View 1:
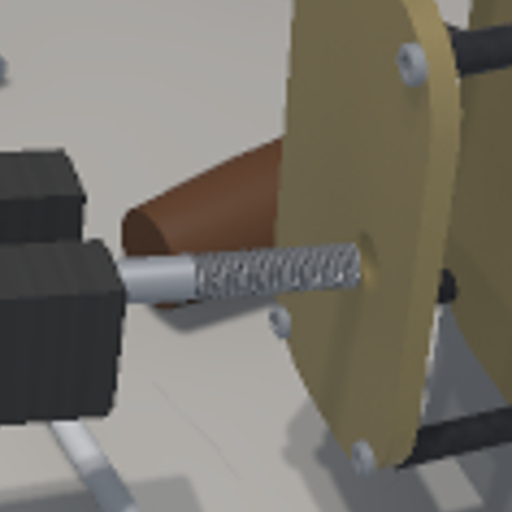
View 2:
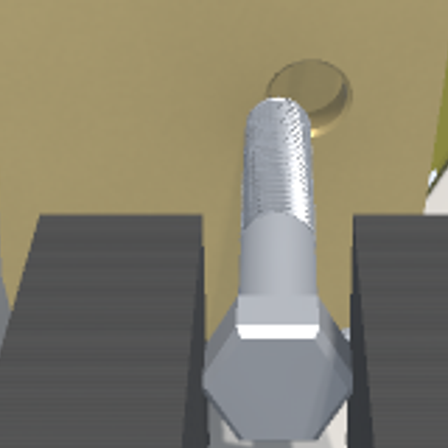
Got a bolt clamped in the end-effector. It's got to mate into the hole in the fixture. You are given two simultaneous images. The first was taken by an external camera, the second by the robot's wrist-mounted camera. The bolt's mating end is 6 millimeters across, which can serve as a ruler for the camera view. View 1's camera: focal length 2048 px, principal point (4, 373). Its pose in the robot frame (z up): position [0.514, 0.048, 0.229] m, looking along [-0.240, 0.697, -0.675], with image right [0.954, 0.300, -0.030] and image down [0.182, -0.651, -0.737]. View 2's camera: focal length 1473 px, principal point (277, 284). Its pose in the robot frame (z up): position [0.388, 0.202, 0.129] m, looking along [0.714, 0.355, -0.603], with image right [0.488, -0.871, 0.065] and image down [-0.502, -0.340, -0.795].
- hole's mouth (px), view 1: (366, 262)
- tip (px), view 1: (352, 265)
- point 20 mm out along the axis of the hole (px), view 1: (218, 294)
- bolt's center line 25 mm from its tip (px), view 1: (165, 278)
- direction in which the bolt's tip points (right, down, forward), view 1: [0.98, -0.08, 0.20]
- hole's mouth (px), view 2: (308, 99)
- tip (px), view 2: (277, 125)
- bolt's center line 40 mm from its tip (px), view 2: (277, 378)
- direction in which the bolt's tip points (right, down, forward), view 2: [0.00, -0.52, 0.86]
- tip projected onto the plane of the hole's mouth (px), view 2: (277, 122)
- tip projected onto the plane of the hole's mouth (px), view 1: (356, 264)
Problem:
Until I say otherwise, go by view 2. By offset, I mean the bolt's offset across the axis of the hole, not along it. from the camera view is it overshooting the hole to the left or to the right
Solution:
to the left
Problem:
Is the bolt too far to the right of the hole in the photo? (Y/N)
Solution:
N
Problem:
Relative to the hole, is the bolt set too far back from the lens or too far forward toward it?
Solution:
Too far back from the lens, 2 mm.
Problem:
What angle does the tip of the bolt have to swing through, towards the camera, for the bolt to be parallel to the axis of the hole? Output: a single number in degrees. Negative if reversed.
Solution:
7
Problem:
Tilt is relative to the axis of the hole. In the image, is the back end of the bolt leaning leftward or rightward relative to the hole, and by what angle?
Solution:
Leftward, 3°
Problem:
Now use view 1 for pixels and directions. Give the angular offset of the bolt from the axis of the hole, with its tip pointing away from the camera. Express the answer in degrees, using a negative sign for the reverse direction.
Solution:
0
